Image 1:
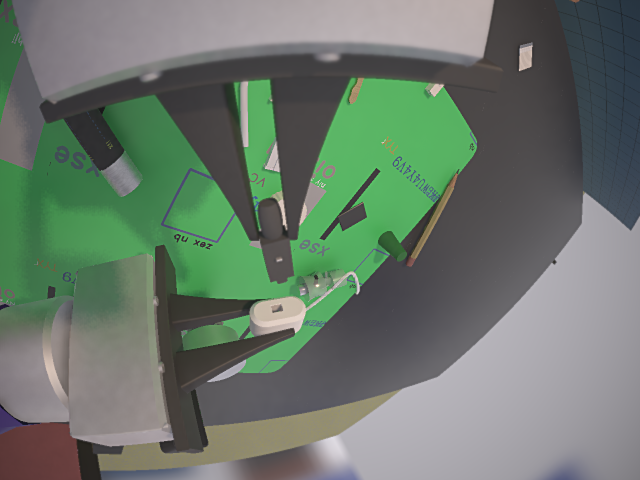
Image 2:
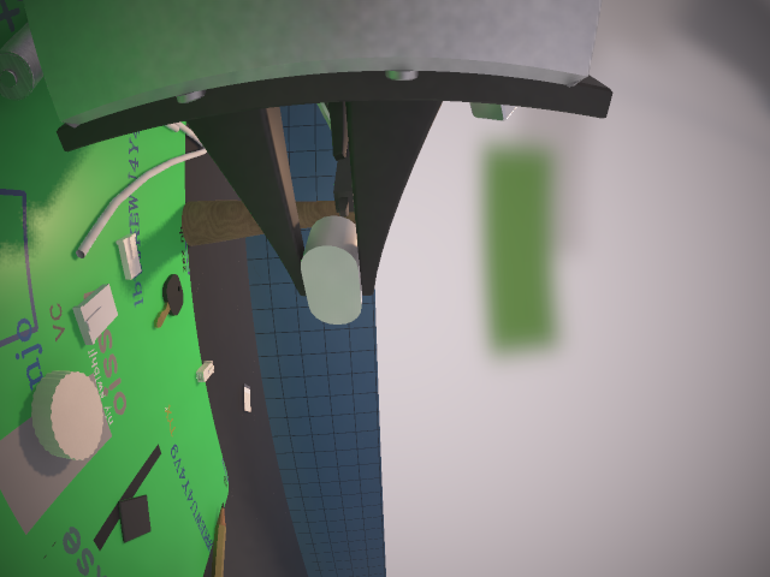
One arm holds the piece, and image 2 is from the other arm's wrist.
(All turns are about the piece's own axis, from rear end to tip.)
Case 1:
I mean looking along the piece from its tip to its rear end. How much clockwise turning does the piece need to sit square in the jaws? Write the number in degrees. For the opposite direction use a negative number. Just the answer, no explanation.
-18.1
